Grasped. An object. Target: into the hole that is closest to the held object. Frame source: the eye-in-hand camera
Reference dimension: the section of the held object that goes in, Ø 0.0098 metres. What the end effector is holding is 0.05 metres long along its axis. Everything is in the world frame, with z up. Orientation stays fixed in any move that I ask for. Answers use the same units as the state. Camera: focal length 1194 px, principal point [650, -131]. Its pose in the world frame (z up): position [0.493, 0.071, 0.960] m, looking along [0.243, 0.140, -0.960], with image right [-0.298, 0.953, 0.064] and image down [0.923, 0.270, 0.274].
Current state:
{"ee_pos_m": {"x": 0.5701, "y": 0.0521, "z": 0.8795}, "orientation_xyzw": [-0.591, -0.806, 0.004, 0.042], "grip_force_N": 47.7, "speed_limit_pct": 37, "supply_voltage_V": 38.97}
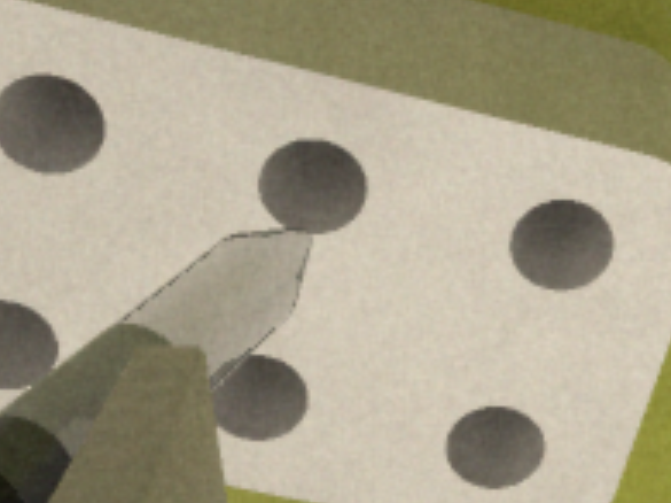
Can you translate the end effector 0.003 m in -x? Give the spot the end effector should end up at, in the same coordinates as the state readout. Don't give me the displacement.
{"x": 0.5671, "y": 0.0521, "z": 0.8795}

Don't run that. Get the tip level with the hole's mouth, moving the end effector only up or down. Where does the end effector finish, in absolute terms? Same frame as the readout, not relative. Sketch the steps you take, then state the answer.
Now at {"x": 0.5701, "y": 0.0521, "z": 0.8795}
Move by {"x": 0.0000, "y": 0.0000, "z": -0.0099}
x: 0.5701 + 0.0000 = 0.5701
y: 0.0521 + 0.0000 = 0.0521
z: 0.8795 - 0.0099 = 0.8696
Final answer: {"x": 0.5701, "y": 0.0521, "z": 0.8696}
